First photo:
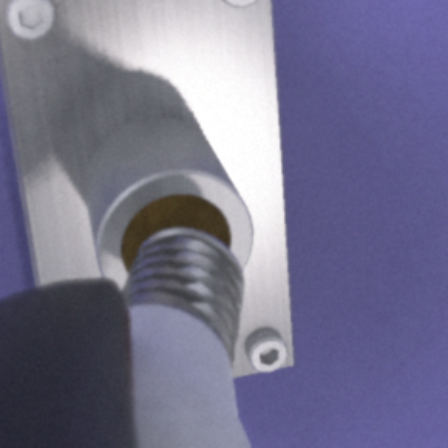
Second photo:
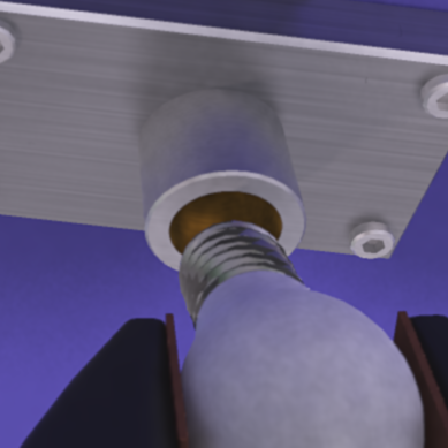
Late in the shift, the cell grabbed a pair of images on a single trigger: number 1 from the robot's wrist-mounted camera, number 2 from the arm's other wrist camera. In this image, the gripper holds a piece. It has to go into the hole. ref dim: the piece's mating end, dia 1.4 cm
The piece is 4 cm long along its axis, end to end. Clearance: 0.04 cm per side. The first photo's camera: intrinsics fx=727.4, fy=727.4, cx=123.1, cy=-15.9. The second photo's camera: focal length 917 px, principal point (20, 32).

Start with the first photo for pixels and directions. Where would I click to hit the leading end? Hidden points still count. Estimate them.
(189, 273)
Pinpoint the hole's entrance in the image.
(176, 245)
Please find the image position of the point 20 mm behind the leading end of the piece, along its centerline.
(150, 409)
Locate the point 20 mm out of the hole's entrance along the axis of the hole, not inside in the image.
(217, 357)
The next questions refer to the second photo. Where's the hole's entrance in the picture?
(225, 230)
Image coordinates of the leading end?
(231, 269)
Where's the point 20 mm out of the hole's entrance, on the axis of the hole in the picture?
(248, 364)
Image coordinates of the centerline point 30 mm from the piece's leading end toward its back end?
(300, 418)
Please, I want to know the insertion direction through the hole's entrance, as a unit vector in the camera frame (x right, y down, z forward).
[0.05, -0.60, 0.80]
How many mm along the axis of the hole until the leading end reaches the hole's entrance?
6 mm
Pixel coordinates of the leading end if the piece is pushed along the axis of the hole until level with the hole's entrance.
(225, 231)
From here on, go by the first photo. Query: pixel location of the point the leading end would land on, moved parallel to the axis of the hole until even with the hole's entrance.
(178, 244)
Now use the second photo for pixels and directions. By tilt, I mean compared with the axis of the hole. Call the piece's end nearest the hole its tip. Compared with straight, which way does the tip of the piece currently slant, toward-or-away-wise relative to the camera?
Away from the camera
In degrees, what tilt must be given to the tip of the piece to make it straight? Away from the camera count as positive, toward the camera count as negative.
-23°
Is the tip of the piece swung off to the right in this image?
No.
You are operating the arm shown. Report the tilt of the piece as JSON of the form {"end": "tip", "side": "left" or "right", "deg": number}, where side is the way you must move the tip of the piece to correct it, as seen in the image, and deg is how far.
{"end": "tip", "side": "right", "deg": 8}
